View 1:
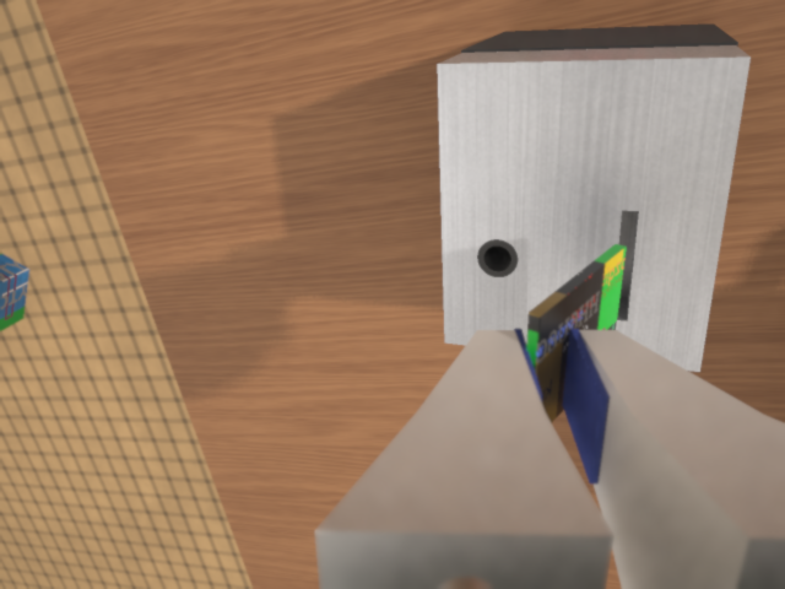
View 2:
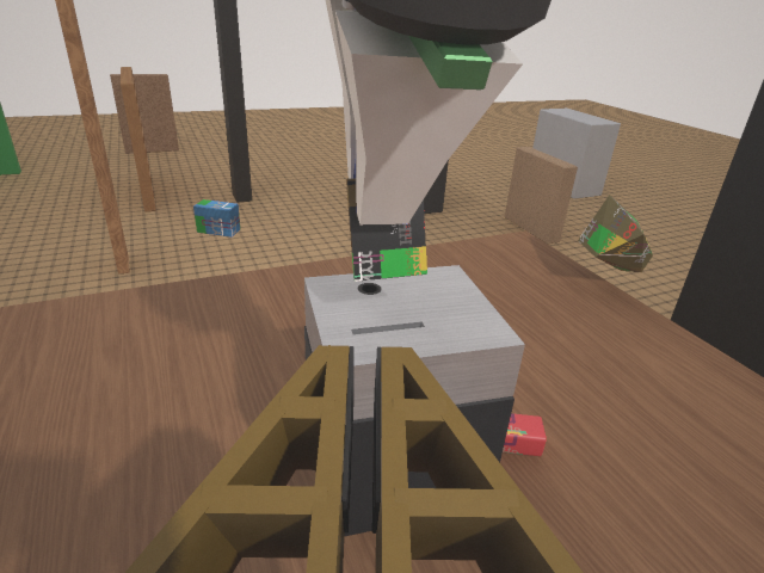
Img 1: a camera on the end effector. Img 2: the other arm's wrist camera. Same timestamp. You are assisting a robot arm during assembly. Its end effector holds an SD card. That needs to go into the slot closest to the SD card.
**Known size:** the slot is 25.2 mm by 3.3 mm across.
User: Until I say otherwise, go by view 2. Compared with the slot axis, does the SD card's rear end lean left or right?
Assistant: Left
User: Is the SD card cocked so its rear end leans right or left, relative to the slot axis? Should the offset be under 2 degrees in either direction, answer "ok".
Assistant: Left
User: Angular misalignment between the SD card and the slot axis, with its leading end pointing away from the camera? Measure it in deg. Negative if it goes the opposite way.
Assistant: -20
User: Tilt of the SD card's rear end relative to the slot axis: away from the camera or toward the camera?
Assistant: Away
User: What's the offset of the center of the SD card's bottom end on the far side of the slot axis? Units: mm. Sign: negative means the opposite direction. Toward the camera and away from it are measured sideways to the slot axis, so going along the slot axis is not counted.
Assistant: 1.6
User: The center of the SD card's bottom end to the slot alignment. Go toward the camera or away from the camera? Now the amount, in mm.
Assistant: Toward, 1.6 mm
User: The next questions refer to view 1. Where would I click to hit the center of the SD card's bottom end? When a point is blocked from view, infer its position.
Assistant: [613, 303]
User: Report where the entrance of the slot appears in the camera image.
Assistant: [624, 267]
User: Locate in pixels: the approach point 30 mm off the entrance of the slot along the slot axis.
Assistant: [620, 333]
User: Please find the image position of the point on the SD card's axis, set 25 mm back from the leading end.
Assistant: [550, 361]
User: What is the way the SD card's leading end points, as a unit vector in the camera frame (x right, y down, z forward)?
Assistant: [0.64, -0.37, 0.67]
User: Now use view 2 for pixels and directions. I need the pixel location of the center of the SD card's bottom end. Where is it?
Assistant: [390, 277]
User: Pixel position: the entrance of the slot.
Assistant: [388, 328]
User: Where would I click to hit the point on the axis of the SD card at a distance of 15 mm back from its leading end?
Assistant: [387, 231]
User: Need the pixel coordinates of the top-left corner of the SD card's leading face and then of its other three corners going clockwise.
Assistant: [353, 280], [425, 273], [427, 274], [354, 281]
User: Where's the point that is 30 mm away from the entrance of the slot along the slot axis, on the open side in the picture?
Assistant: [393, 247]
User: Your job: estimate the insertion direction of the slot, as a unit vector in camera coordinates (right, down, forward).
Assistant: [-0.05, 0.87, 0.49]
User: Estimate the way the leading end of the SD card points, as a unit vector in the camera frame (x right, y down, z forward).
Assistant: [0.07, 0.98, 0.17]
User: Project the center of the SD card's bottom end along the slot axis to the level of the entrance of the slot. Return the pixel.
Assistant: [387, 325]
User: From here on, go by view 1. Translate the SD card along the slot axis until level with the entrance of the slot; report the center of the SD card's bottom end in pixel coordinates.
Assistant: [617, 266]
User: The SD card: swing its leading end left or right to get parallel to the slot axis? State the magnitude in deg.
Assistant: Left, 21 degrees
